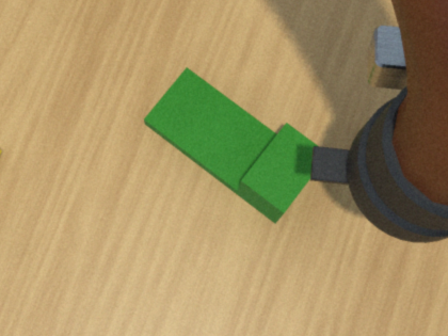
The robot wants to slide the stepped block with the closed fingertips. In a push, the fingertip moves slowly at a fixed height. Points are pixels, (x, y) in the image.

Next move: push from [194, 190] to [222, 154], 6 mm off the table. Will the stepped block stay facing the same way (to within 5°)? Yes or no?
No
